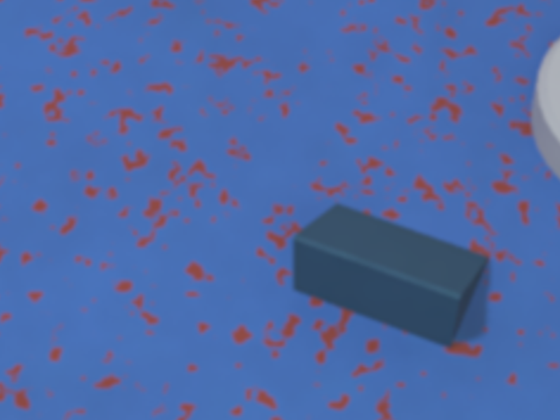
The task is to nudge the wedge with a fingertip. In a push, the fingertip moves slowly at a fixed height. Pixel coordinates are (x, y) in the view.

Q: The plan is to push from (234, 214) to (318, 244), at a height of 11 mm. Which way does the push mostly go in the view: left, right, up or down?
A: right

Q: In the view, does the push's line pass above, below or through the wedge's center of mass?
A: Through it

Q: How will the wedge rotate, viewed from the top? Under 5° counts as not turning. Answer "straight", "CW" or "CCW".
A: straight
